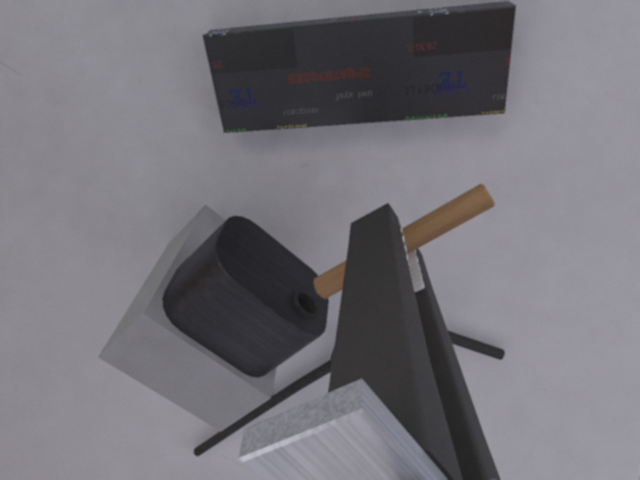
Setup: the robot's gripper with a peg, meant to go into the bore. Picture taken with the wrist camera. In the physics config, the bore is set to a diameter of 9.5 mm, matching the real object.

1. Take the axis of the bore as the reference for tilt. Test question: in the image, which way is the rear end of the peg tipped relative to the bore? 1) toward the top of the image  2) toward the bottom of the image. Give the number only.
2

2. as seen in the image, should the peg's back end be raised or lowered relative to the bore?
it should be raised.

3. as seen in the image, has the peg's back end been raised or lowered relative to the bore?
it's been lowered.

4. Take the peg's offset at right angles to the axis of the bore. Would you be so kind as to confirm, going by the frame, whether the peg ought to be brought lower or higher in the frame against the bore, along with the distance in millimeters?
Lower, 1.3 mm

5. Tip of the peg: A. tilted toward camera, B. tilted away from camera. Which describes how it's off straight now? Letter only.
A
